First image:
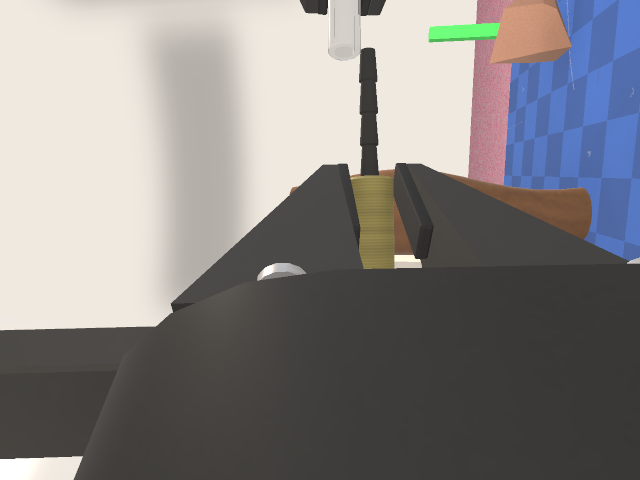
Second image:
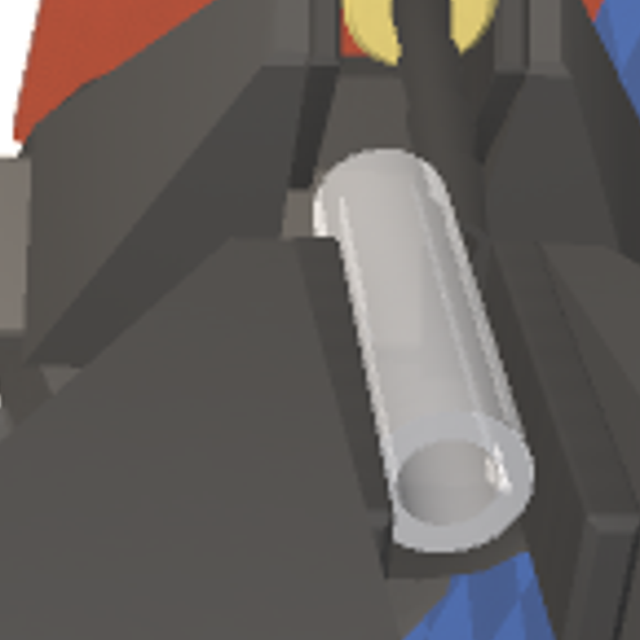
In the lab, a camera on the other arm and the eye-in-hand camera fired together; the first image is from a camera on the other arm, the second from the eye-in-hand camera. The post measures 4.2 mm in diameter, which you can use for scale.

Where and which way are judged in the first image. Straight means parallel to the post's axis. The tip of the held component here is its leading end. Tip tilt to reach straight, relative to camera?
8.6° away from the camera.
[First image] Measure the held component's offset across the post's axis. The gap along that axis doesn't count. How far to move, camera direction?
2.3 mm toward the camera.
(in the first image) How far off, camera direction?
2.3 mm too far from the camera.
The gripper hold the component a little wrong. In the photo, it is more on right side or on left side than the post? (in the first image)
Left side
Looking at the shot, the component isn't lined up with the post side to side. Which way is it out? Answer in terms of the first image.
Left
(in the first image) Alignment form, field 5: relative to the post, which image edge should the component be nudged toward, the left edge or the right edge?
Right edge
